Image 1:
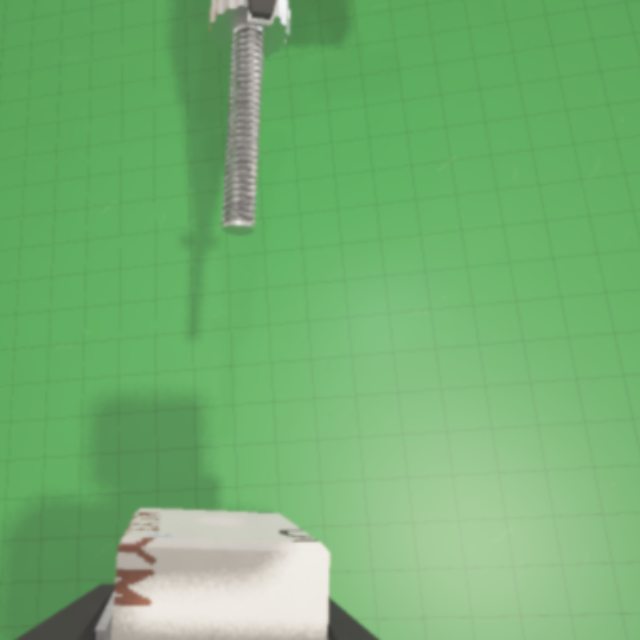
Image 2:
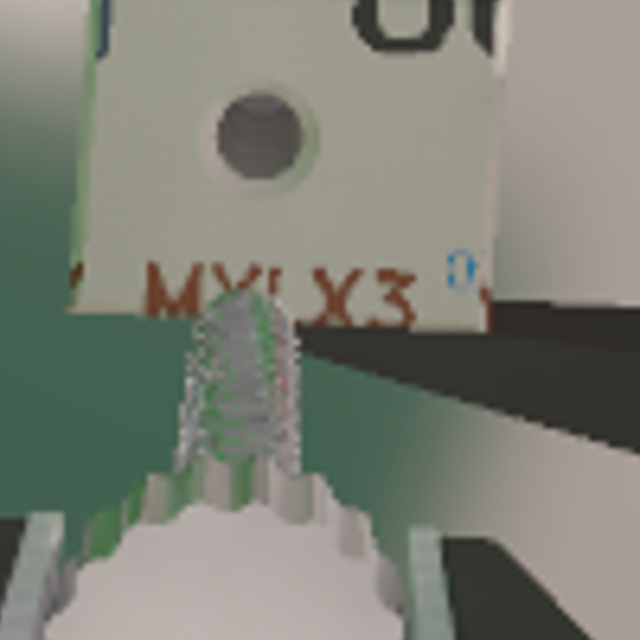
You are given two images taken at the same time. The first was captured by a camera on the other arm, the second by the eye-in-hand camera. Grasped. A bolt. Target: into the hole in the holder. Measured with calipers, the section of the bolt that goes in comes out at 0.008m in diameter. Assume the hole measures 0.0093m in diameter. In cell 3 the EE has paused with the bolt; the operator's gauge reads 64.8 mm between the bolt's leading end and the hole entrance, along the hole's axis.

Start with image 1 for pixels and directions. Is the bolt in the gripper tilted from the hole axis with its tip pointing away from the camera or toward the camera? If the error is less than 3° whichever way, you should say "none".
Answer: none
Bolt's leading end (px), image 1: (238, 230)
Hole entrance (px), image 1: (222, 520)
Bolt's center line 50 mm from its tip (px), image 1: (248, 31)
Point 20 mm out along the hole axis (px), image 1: (227, 426)
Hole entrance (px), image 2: (259, 140)
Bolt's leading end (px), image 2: (245, 337)
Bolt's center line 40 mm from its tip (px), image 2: (231, 559)
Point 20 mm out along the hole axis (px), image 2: (256, 188)
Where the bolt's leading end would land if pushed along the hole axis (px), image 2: (258, 140)
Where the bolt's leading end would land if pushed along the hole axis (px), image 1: (222, 520)
